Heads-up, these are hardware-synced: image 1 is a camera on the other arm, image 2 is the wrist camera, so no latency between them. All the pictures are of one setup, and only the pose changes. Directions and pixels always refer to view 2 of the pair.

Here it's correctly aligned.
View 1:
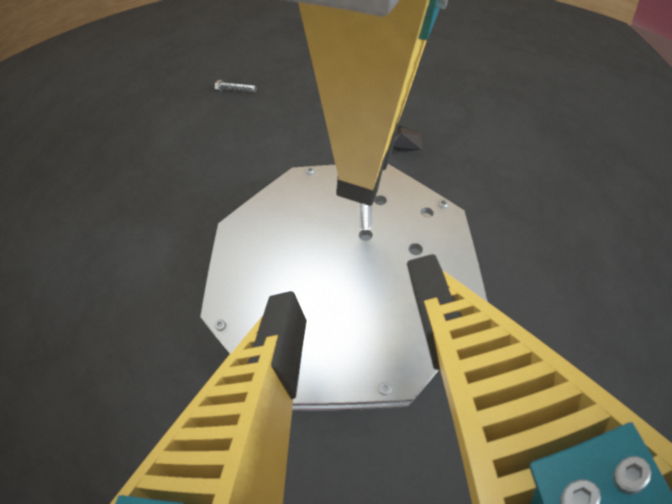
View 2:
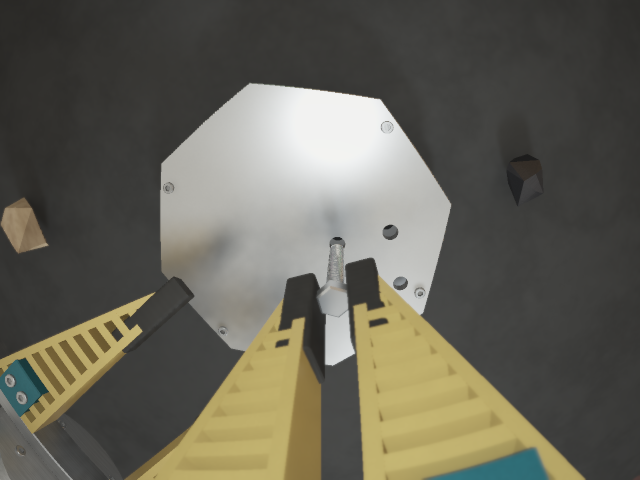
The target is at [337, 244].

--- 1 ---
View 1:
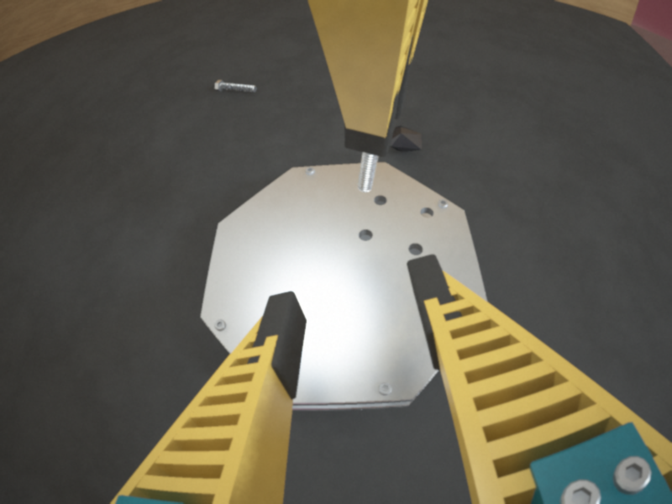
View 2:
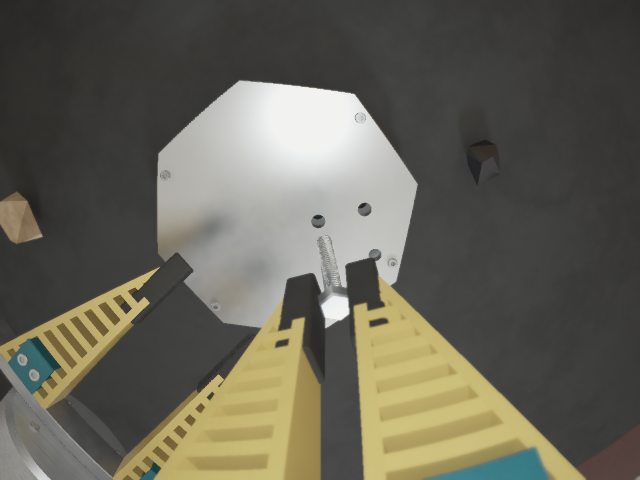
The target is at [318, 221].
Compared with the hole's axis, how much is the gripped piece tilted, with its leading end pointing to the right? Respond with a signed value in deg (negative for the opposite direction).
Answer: -2
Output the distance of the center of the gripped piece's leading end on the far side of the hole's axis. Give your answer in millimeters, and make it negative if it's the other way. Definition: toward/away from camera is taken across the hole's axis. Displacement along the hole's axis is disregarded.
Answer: -1
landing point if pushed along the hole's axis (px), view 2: [321, 218]

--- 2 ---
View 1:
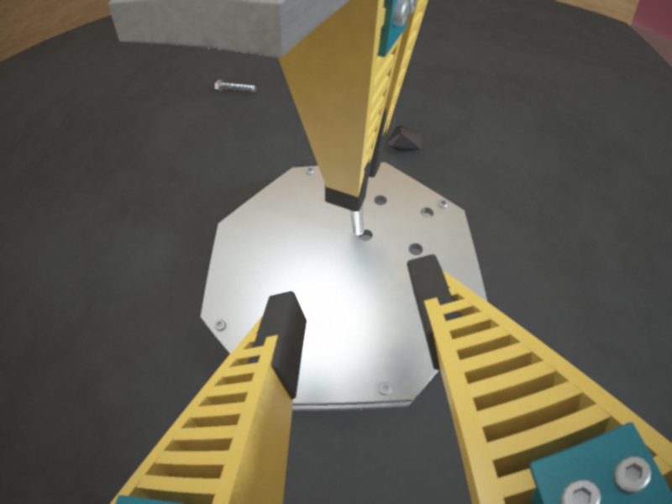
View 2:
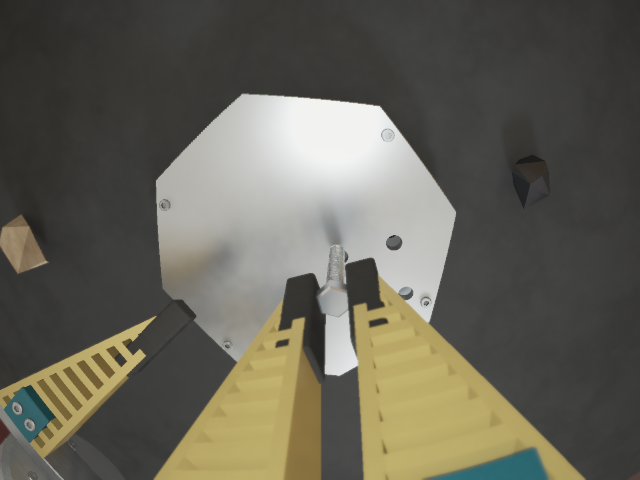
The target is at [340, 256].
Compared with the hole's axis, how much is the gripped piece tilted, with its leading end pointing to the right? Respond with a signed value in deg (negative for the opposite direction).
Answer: 0
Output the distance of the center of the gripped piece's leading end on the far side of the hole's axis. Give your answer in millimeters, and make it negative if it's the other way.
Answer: -4
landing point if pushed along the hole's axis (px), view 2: [337, 248]

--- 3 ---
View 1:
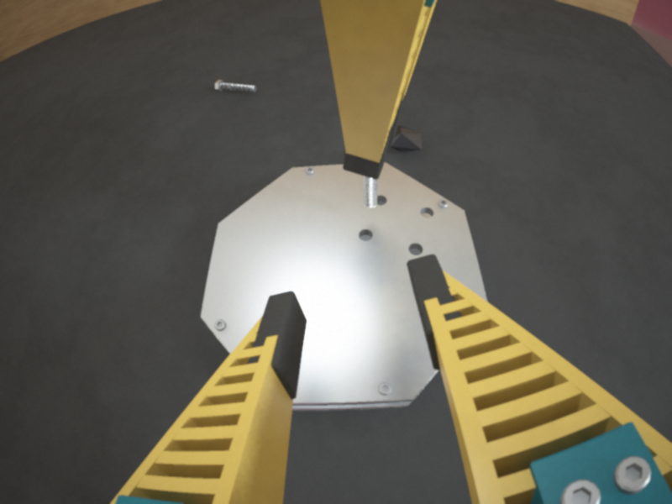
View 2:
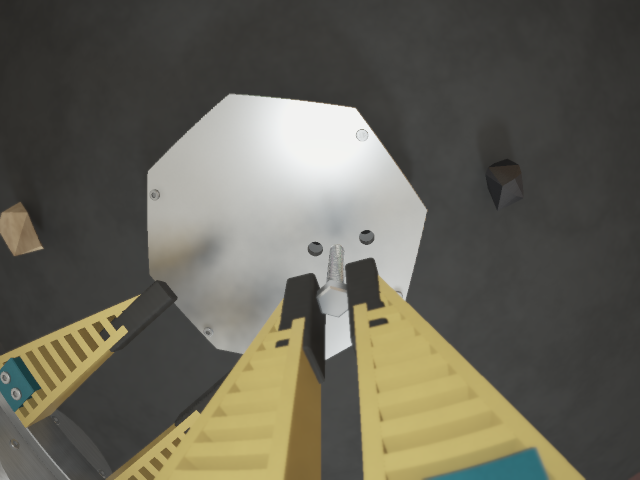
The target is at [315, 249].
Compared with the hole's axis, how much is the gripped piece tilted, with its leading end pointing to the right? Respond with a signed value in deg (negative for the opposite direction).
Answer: 0
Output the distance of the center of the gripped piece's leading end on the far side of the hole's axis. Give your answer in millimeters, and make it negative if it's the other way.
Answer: -5
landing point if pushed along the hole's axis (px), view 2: [337, 241]
